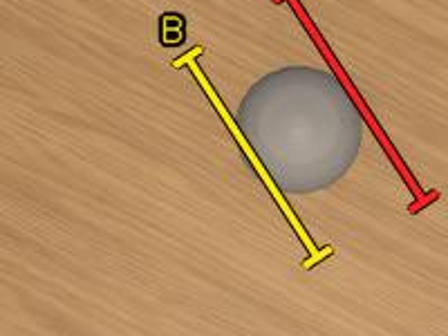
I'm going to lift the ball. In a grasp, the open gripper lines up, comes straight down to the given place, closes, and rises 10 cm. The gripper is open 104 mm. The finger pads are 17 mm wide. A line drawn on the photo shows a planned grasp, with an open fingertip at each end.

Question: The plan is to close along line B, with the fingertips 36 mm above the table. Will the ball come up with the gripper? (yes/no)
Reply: no
